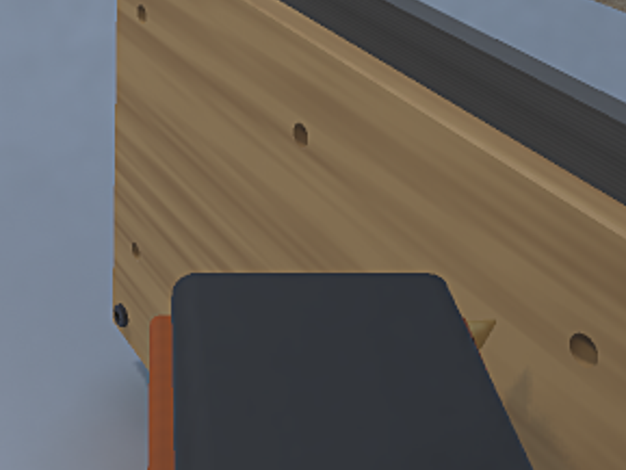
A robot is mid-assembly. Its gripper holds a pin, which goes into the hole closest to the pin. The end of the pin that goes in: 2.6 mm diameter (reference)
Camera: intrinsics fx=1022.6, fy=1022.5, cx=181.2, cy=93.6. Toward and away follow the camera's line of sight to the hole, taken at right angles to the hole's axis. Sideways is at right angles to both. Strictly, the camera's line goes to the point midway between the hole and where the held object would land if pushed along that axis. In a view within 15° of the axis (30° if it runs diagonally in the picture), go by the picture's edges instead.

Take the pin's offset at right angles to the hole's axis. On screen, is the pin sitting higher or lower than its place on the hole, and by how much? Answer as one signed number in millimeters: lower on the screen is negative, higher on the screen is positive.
+5 mm
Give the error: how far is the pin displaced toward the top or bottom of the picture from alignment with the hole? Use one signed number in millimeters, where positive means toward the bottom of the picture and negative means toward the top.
-5 mm
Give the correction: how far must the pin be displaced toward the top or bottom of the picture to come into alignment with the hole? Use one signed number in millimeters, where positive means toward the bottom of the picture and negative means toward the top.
+5 mm
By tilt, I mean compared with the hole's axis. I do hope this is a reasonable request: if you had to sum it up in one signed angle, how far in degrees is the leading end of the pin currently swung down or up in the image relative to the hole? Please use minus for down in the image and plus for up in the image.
+7°
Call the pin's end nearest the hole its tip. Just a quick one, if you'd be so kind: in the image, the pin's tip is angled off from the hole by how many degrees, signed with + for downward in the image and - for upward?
-7°
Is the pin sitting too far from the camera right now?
No
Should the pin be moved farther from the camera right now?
Yes
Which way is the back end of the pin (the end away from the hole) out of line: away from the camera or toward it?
Toward it
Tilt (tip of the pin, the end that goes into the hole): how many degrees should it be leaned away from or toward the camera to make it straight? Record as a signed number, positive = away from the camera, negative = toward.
-14°
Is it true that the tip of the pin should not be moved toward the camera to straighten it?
No
